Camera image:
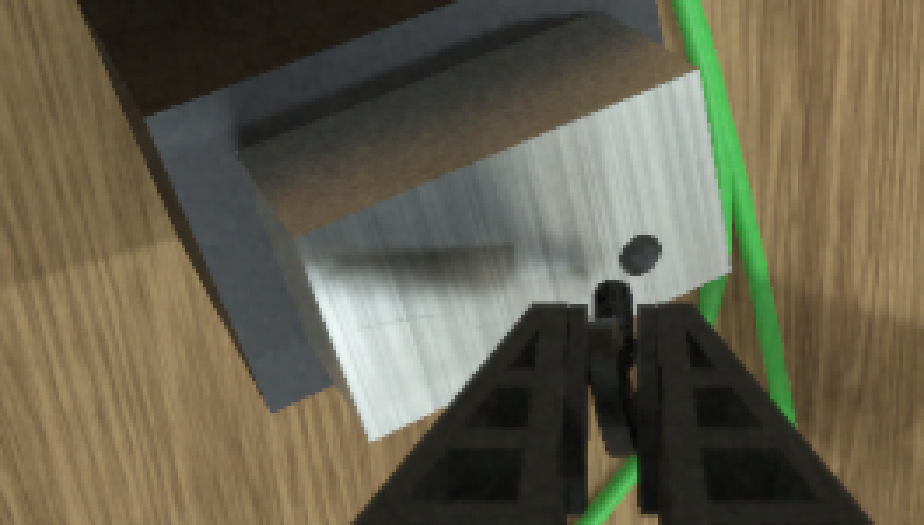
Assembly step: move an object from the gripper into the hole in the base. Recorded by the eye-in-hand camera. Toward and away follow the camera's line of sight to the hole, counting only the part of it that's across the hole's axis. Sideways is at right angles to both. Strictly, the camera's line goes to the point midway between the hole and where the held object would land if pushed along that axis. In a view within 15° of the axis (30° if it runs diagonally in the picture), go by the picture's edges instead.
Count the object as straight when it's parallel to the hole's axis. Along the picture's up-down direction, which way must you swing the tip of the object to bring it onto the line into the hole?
Downward

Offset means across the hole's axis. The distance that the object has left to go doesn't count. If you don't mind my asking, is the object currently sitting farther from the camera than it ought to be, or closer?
closer

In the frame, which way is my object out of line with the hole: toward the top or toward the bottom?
bottom

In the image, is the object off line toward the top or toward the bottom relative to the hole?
Toward the bottom

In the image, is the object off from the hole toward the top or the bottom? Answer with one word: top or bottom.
bottom

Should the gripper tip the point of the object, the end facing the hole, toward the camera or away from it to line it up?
Toward the camera

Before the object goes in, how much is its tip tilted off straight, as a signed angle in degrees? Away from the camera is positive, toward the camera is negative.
+19°
